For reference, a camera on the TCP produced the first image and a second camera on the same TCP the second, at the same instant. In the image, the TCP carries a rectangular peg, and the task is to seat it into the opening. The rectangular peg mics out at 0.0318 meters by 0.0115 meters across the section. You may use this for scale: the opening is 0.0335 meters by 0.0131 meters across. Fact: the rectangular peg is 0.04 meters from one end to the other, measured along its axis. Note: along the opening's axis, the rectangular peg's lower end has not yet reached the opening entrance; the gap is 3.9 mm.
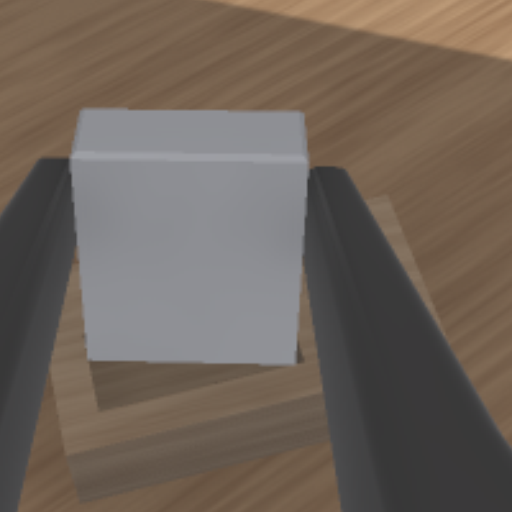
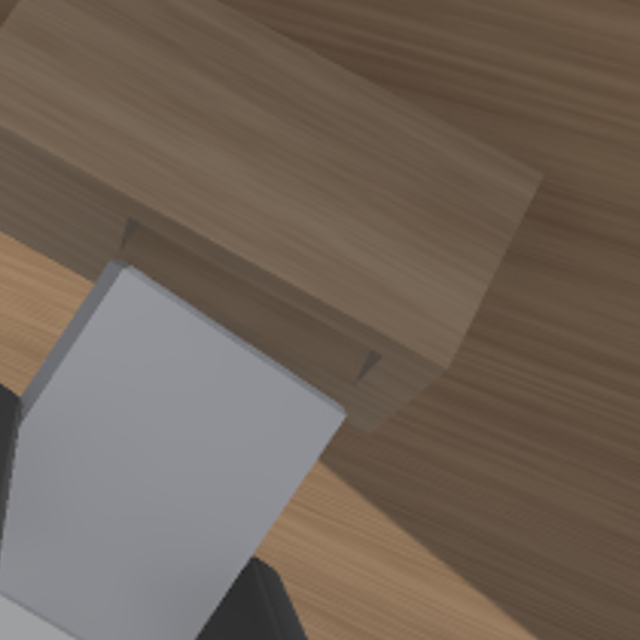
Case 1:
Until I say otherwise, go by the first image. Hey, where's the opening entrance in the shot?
[192, 348]

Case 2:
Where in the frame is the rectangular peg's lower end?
[192, 337]

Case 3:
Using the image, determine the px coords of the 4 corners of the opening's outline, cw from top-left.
[83, 334], [280, 288], [304, 361], [98, 412]

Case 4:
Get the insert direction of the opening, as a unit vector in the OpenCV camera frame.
[0.01, 0.59, 0.81]

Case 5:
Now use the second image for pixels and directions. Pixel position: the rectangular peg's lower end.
[229, 331]

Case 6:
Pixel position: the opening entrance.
[243, 304]

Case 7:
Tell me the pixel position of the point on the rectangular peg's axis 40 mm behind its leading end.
[46, 606]

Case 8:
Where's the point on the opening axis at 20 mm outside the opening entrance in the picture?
[165, 444]

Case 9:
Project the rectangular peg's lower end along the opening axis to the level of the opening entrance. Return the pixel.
[244, 305]

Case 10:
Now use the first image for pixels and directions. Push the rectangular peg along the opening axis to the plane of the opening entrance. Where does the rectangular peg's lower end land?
[192, 347]

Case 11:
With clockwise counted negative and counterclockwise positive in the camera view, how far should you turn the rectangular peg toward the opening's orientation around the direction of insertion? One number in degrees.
+16.0°

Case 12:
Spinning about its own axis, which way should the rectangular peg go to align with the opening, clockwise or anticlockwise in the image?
It should go anticlockwise.

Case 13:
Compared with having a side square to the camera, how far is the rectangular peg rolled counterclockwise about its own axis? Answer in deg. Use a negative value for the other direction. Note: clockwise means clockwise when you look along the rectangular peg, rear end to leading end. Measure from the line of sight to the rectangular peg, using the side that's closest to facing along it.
-2.2

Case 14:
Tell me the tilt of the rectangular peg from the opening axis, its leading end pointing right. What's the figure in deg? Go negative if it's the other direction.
0.8

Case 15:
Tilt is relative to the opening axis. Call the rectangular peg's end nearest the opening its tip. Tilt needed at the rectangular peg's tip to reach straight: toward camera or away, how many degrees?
Away, 20.6°

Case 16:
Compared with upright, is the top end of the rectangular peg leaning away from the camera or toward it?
away

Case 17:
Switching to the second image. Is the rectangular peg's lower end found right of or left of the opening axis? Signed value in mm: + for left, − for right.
-0.1

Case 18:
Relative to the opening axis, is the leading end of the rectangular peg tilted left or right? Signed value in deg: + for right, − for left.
4.4

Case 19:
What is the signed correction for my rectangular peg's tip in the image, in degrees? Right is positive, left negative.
-4.4°
